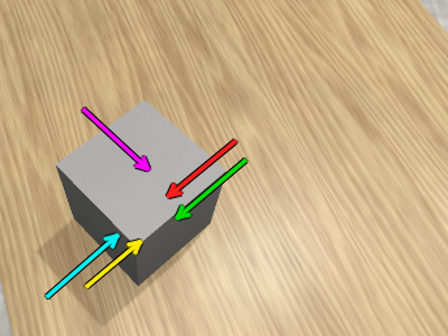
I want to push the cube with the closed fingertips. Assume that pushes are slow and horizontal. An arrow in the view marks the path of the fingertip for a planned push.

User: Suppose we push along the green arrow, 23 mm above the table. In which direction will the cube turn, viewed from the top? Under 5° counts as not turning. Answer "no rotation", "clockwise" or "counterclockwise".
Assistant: clockwise
